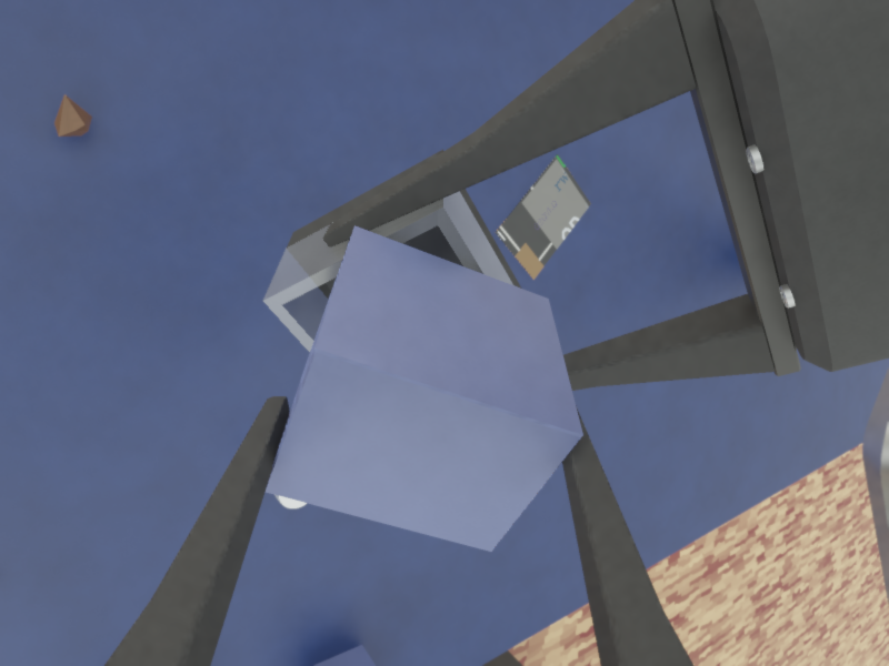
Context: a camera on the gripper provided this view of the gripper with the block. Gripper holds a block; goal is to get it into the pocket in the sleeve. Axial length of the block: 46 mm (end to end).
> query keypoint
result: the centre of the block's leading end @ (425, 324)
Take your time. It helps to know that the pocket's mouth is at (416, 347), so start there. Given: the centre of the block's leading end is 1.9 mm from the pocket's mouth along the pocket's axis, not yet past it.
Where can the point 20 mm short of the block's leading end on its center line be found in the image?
(421, 376)
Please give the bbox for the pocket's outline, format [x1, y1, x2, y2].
[281, 225, 537, 438]
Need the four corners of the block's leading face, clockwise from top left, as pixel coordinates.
(354, 224), (548, 297), (482, 404), (311, 348)
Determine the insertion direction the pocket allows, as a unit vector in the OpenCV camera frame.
[0.00, -0.61, 0.80]
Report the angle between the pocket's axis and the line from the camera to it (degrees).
38.7
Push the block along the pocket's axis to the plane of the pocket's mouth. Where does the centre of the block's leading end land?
(425, 319)
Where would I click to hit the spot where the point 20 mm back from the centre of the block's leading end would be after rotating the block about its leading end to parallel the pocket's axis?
(423, 378)
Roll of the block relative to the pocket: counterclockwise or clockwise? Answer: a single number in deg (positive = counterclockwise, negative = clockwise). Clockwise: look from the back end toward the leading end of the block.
+38.2
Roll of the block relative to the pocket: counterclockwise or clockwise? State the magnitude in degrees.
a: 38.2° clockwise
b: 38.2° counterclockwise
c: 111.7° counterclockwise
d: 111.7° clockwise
b
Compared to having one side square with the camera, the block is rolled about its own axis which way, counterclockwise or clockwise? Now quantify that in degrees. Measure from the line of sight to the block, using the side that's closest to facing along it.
18.3° clockwise
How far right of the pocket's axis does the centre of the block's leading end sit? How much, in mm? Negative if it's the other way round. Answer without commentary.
+2.0
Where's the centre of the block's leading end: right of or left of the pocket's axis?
right
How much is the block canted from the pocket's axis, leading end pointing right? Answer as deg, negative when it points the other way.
+1.1
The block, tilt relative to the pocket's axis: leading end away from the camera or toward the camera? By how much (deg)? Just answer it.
1.8° away
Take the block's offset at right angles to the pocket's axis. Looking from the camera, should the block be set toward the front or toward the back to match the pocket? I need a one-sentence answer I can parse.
It should be set toward the back.
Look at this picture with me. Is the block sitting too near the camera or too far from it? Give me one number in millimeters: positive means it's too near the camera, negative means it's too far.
+8.8 mm
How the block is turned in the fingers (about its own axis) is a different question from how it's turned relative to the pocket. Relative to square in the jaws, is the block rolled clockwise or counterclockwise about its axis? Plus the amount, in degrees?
21.9° clockwise
